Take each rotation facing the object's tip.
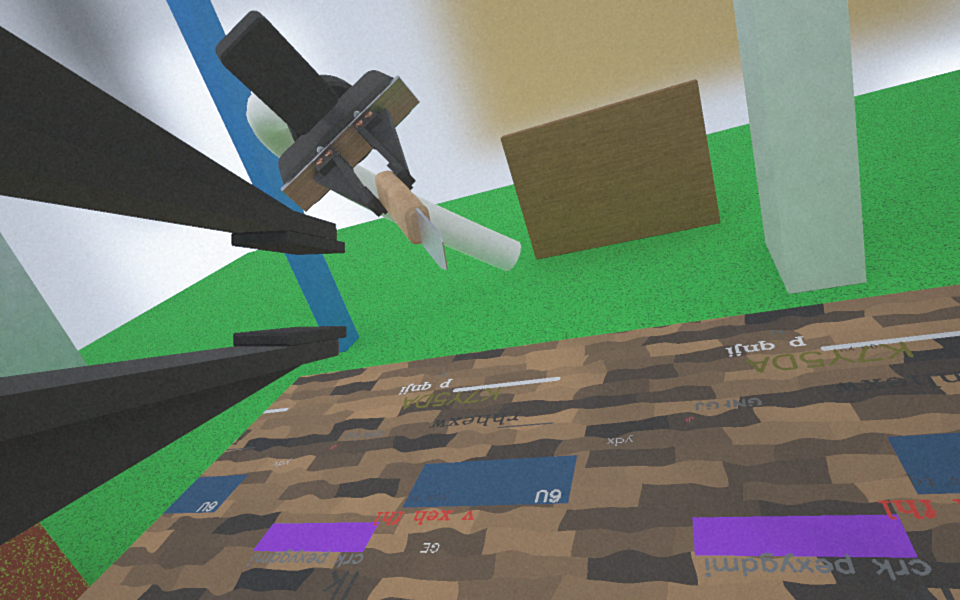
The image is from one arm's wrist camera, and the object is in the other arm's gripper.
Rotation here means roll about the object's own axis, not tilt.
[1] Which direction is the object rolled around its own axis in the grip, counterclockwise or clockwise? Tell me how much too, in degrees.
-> clockwise, 31°
